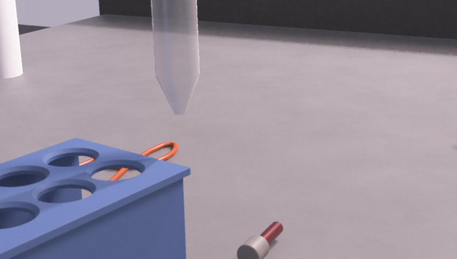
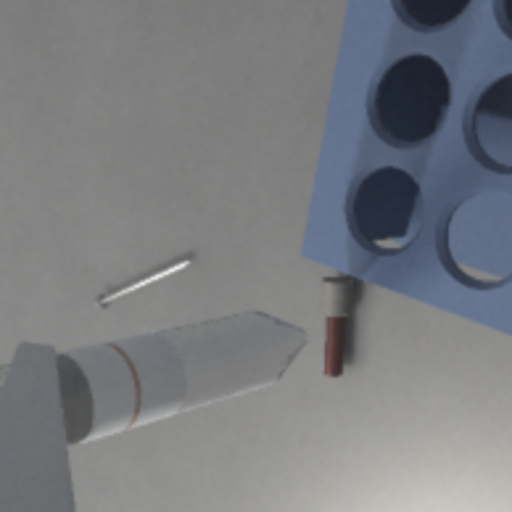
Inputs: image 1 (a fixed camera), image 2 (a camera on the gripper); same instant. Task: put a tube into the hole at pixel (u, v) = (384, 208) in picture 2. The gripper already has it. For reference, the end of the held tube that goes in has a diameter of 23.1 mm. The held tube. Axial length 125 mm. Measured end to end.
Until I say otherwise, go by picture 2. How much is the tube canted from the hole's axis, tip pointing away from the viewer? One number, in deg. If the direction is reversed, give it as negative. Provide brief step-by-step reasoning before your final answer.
If it were straight, the tube would be seen about 41° from end-on
It's seen about 40° from end-on
Its tail end leans 41 - 40 = 1° toward the viewer, so its tip points away from the viewer
So: 1
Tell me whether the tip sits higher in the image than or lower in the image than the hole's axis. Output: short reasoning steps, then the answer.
Tip at (300, 337), hole at (384, 208)
Gap along the axis ≈ 20.2 mm
Pushed straight in, it lands at (340, 327)
Its miss has a component of 108.7 px toward the bottom of the picture
Scale that way ≈ 3.13 px/mm
Offset = 108.7 / 3.13 = 34.7 mm
So: Lower
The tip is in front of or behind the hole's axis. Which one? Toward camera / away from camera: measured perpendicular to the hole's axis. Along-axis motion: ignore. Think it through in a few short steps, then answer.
Picture 2: tip at (300, 337), hole at (384, 208)
Picture 1: tip at (179, 113), hole at (115, 169)
Let g be the gap along the axis, d the offset away from picture 2's camera, and s the offset downward in picture 2
s ≈ 34.7 mm
In picture 2 it looks 28.6 mm out along the axis: 0.56 g + 0.82 d - 0.09 s = 28.6
In picture 1 it looks 27.2 mm out along the axis: 0.94 g - 0.12 d + 0.33 s = 27.2
Solving: g = 20.0 mm, d = 25.1 mm
So: Behind
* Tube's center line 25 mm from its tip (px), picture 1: (177, 67)
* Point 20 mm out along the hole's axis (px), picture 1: (113, 131)
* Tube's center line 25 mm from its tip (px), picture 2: (248, 350)
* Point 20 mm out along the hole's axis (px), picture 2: (344, 213)
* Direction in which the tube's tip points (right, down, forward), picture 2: [0.73, -0.16, 0.66]
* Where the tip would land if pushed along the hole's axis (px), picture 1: (181, 149)
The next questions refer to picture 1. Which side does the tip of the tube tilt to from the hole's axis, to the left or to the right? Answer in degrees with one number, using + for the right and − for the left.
1
